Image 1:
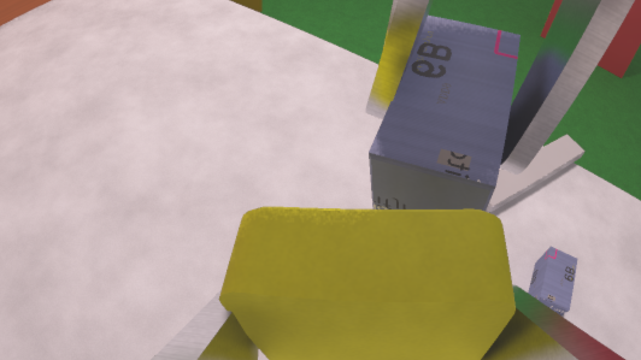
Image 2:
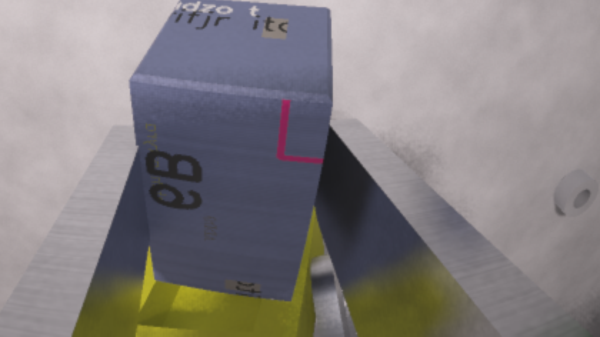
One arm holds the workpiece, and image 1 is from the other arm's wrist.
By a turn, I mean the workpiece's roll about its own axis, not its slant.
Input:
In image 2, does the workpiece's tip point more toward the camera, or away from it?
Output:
away
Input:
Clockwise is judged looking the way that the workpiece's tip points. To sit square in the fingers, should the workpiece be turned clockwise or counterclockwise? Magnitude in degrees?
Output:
13 deg counterclockwise
